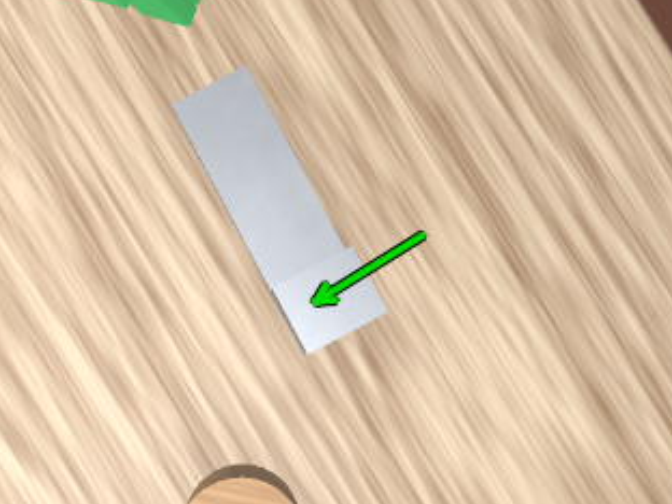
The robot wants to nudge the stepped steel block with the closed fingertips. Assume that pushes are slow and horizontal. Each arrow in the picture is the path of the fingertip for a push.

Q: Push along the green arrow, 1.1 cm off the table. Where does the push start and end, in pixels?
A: From (422, 235) to (315, 301)

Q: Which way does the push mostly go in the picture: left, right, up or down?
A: left

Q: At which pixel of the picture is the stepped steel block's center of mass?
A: (292, 241)

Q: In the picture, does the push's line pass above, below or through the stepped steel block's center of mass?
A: Below it

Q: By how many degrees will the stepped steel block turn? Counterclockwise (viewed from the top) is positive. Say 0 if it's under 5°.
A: -41
